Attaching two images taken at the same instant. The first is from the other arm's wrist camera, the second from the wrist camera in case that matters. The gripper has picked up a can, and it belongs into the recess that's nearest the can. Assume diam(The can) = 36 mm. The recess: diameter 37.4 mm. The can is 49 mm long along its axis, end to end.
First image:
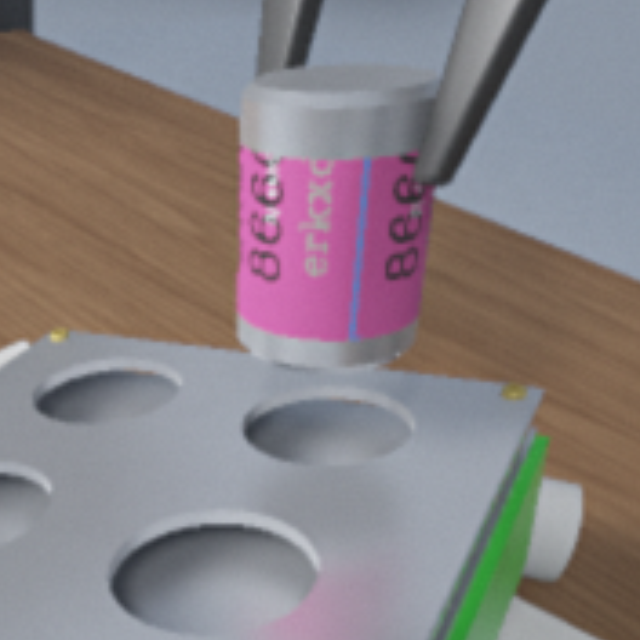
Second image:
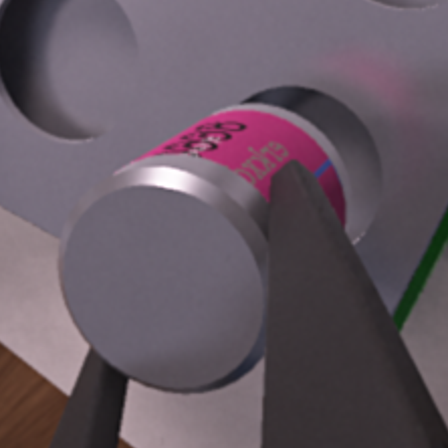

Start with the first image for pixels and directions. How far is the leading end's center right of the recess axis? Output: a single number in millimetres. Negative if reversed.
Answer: -0.6
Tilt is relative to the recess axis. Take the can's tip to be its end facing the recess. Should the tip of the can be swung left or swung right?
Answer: It should be swung right.
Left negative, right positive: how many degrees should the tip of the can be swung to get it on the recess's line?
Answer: 3°
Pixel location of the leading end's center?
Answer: [325, 341]
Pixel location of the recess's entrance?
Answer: [326, 423]
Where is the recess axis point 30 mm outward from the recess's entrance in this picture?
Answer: [329, 289]
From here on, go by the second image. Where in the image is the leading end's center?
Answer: [262, 194]
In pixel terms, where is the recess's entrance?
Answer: [293, 175]
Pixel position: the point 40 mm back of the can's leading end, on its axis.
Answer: [182, 268]
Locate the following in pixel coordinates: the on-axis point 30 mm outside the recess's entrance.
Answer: [244, 212]
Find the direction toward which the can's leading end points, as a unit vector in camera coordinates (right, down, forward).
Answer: [0.33, -0.29, 0.90]
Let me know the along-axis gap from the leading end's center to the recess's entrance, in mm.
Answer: 19.1 mm
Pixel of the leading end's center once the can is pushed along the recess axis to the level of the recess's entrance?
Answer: [291, 173]
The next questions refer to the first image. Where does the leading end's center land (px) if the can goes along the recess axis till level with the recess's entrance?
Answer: [323, 424]
